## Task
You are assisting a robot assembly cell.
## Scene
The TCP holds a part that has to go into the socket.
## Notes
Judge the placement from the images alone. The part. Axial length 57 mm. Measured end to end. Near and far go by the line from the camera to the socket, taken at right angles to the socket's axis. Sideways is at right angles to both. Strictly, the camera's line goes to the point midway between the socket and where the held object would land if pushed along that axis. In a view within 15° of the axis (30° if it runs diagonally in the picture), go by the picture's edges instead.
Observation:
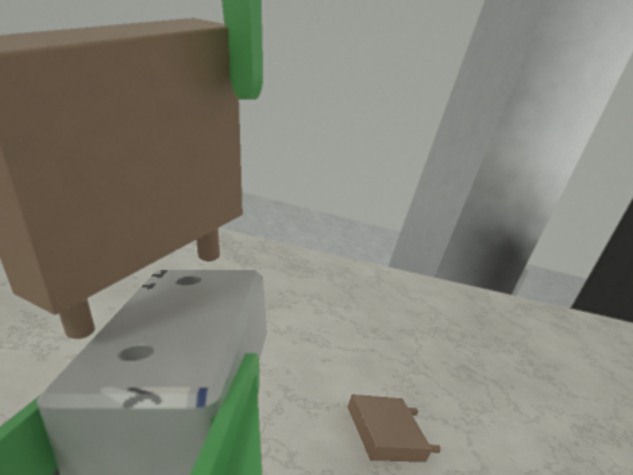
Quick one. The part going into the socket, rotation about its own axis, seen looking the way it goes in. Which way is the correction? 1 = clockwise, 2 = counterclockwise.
2
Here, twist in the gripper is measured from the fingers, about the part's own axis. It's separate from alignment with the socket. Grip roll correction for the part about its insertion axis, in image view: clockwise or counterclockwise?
clockwise
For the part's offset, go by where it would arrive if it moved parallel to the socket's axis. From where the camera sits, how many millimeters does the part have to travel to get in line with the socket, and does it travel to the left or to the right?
2.4 mm, to the right
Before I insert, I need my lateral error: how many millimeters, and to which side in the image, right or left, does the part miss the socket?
2.4 mm, left
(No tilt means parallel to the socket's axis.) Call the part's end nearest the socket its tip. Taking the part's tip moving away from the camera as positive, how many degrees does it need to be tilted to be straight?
-12°
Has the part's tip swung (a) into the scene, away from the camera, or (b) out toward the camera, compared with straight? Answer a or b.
a
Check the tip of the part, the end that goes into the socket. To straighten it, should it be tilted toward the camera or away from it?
Toward the camera
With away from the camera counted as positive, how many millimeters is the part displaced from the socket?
6.4 mm
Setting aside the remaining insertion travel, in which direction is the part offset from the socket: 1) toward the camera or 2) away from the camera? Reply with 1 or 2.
2
